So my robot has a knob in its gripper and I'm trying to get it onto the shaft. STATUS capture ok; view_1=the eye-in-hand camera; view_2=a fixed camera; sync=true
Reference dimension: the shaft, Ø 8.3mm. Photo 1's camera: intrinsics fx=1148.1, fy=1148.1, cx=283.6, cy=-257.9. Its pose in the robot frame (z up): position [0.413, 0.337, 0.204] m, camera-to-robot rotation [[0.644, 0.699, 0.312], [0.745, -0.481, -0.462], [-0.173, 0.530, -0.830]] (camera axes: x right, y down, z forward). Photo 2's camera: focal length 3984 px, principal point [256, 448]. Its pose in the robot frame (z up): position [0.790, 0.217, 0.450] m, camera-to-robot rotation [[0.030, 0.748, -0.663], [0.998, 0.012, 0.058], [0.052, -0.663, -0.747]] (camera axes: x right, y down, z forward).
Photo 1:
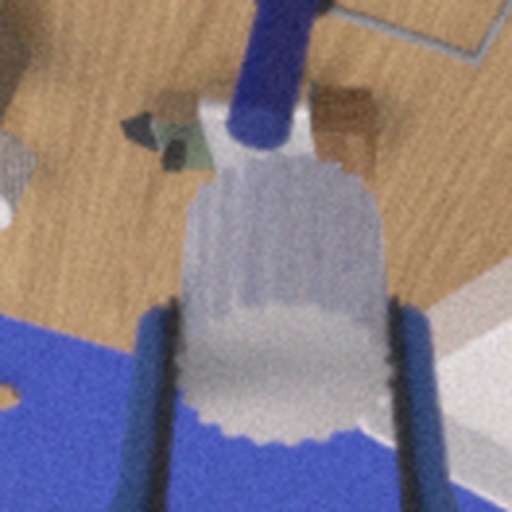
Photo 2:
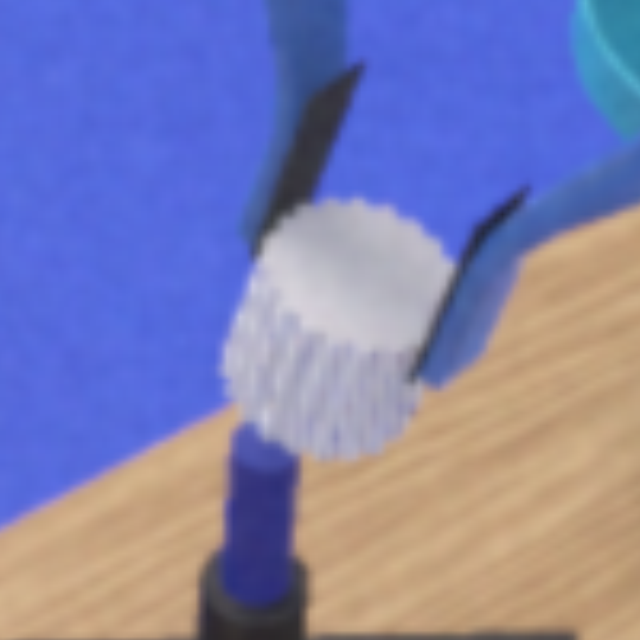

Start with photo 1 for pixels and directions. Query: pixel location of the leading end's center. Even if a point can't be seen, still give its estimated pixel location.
[284, 221]
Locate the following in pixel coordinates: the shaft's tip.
[258, 128]
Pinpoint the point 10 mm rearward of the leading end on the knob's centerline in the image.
[284, 299]
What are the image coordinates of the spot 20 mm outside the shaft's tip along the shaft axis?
[223, 275]
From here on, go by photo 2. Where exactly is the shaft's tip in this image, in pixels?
[266, 443]
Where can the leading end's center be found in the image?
[318, 384]
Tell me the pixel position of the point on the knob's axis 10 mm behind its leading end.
[341, 326]
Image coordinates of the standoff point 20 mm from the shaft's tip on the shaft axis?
[275, 322]
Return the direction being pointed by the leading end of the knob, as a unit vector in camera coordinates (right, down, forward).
[-0.25, 0.62, 0.75]
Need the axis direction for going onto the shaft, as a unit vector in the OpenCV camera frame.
[-0.05, 0.66, 0.75]
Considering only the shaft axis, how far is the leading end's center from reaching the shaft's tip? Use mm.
13.1 mm
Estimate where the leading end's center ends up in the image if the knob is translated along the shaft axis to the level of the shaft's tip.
[310, 462]
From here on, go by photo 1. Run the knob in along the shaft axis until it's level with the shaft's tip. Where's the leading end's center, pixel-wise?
[302, 128]
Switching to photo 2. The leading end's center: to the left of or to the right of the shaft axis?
Right
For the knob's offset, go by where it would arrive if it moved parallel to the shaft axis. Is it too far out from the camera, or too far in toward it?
Too far in toward the camera, 2.3 mm.
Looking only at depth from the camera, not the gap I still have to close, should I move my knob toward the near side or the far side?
Toward the far side.
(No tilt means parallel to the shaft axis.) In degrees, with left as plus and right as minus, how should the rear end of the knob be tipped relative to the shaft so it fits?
+11°
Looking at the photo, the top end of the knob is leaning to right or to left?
right
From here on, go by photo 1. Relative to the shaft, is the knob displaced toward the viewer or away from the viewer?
Toward the viewer
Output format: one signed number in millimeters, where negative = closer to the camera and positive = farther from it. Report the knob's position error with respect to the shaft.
-2.0
